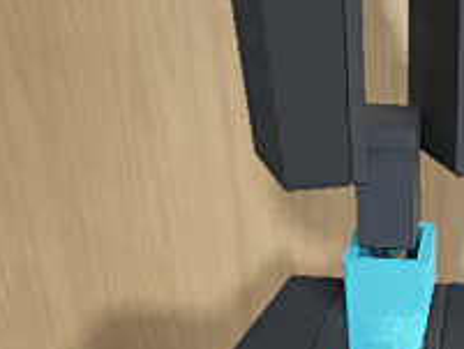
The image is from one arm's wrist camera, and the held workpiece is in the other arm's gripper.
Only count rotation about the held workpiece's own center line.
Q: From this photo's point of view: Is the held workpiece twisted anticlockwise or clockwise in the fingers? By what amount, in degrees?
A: 25 degrees clockwise

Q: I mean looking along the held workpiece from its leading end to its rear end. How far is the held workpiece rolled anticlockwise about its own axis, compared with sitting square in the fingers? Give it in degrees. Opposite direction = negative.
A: +25
